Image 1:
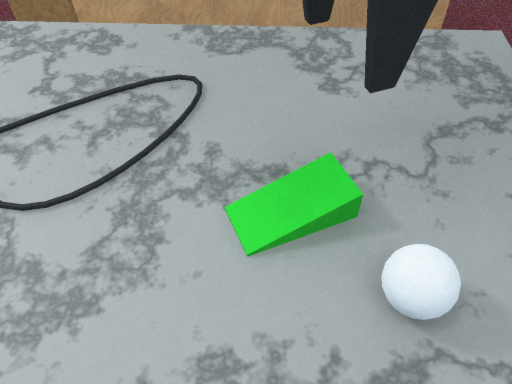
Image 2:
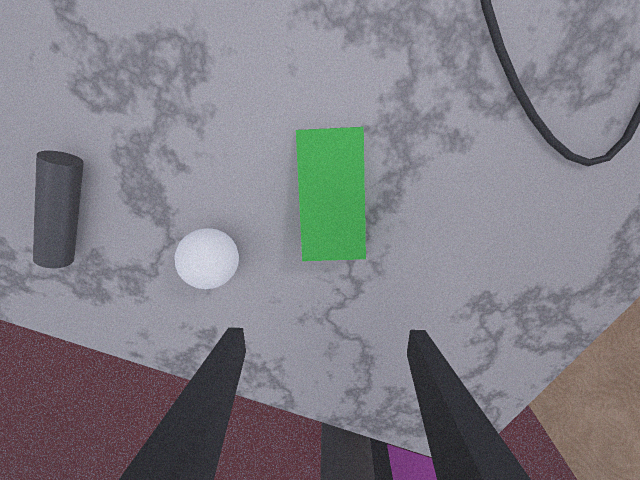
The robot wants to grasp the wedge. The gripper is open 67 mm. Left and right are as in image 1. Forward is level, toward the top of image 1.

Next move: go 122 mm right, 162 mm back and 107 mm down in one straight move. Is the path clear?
Yes.
